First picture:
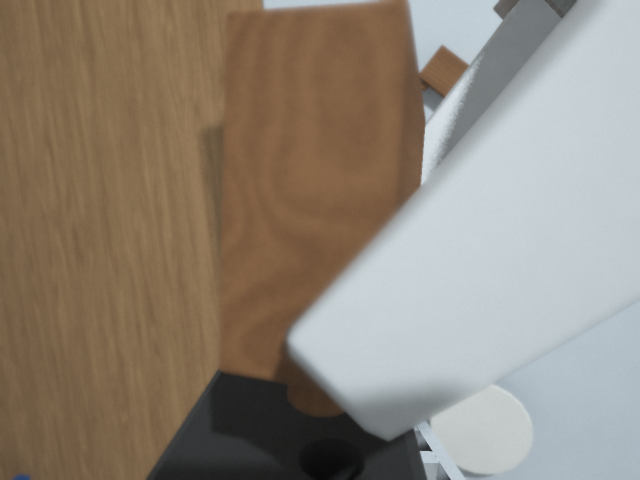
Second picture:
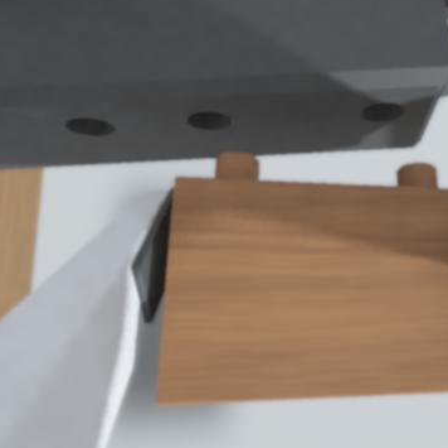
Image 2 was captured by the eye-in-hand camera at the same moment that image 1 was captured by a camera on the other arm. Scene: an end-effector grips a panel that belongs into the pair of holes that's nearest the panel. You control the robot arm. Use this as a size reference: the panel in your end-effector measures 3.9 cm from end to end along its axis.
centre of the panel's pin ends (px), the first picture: [349, 350]
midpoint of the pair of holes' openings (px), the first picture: [335, 394]
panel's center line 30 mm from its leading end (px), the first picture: [361, 147]
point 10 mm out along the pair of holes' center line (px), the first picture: [337, 337]
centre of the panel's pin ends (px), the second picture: [330, 163]
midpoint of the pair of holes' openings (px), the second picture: [296, 116]
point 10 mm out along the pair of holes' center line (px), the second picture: [298, 166]
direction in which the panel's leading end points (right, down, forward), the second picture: [-0.02, -0.95, 0.32]
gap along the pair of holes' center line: 10.4 mm
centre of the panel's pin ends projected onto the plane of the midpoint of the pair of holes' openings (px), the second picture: [327, 111]
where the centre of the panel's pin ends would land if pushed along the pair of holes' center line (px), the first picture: [346, 414]

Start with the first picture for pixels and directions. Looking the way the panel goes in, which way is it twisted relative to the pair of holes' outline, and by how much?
Clockwise, 12°

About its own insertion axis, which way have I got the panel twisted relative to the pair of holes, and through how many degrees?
Clockwise, through 12 degrees.

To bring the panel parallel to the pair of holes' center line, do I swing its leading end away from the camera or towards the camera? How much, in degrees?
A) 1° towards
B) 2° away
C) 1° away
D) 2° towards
B

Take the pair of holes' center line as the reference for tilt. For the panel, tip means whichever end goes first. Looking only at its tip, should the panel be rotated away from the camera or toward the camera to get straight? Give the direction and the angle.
Away from the camera, 2°

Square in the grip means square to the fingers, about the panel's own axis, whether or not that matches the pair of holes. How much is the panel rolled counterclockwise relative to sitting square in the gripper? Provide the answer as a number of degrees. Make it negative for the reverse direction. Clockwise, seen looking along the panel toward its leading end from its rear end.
-12

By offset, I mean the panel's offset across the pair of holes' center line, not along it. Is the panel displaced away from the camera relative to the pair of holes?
No

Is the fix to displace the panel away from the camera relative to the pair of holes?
Yes

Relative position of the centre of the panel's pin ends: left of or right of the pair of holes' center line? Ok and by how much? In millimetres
right, 2.0 mm

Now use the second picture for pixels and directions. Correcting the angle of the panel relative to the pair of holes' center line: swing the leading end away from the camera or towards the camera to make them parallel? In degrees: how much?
towards, 1°
